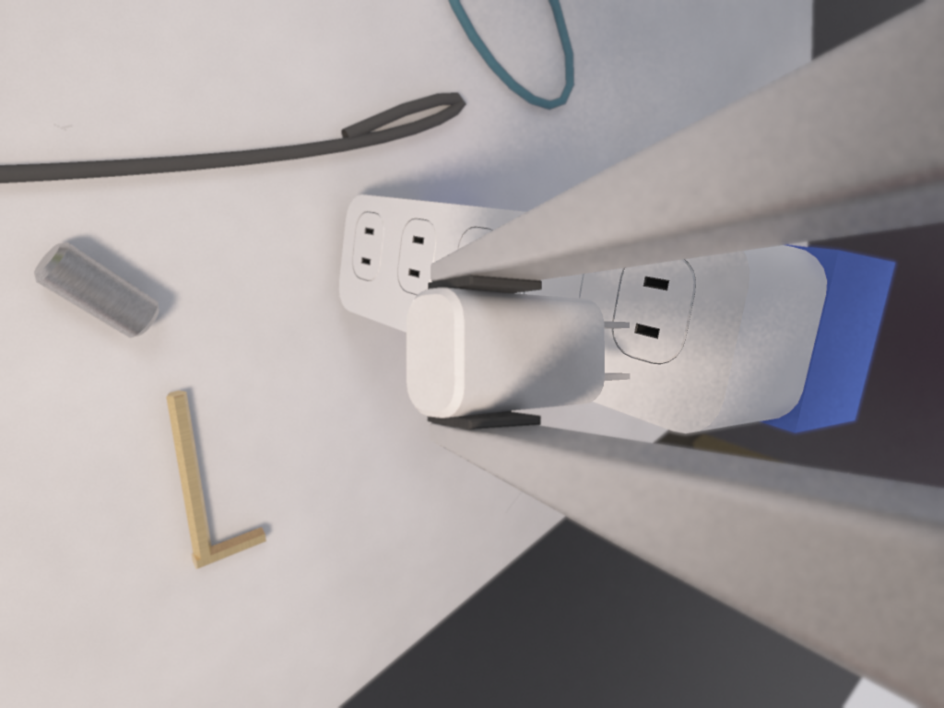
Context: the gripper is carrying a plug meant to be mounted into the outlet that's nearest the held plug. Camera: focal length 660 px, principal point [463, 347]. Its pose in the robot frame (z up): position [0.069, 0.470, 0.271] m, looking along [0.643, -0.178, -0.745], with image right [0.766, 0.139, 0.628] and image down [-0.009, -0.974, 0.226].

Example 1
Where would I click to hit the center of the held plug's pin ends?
[619, 350]
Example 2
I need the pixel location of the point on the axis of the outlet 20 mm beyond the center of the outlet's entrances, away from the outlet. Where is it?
[603, 304]
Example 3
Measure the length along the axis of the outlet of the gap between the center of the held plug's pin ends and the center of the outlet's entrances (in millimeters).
12.4 mm
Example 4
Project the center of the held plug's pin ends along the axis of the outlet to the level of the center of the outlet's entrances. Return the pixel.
[648, 350]
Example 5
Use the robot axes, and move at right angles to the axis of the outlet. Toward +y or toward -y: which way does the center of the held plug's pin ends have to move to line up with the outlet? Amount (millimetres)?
+y, 11.2 mm
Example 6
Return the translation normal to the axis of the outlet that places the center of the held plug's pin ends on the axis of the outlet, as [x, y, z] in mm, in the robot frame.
[0.0, 11.2, -1.6]
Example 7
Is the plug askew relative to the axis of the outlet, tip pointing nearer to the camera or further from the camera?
further
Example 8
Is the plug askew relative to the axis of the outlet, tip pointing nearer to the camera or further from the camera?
further
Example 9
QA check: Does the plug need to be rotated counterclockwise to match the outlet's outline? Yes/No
No
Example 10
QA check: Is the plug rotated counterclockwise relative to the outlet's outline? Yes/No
Yes
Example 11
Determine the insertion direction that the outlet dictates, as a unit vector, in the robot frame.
[1.00, 0.00, 0.00]
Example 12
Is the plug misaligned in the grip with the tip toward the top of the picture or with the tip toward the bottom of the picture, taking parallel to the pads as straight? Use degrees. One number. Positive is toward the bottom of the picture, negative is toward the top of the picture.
-1
